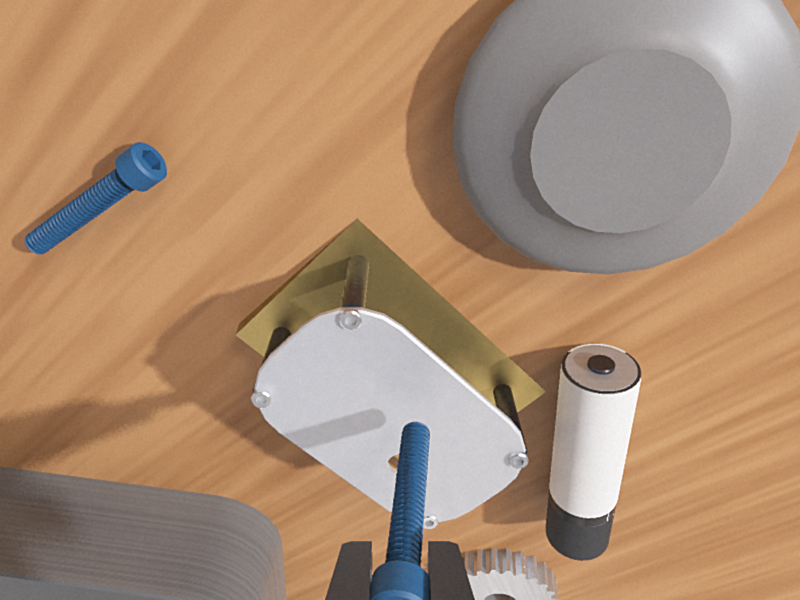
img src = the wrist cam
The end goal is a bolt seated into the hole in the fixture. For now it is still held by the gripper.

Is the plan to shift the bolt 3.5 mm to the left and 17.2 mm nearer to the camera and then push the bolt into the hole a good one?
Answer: Not yet. That move goes the wrong way. Swing the bolt's back end 5° to the right, pivoting on its tip. Move the bolt 3.5 mm to the left and 17.2 mm further from the camera. Then slide it straight in.
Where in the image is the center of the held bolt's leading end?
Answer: [416, 431]
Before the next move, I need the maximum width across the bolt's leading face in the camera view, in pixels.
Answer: 28 px
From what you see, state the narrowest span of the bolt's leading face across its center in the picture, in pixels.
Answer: 22 px
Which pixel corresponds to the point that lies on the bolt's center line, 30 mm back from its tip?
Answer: [404, 549]
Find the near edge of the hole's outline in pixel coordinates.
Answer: [400, 454]
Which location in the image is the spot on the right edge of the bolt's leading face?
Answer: [429, 432]
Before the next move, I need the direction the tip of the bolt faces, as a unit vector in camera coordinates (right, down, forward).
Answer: [0.09, -0.46, 0.88]
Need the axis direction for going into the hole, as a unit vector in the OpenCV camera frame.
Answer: [0.00, -0.48, 0.88]
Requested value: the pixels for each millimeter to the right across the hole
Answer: 4.3
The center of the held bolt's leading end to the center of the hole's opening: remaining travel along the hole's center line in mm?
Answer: 8.8 mm
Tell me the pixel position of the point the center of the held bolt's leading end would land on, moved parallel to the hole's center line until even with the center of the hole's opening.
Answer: [415, 405]
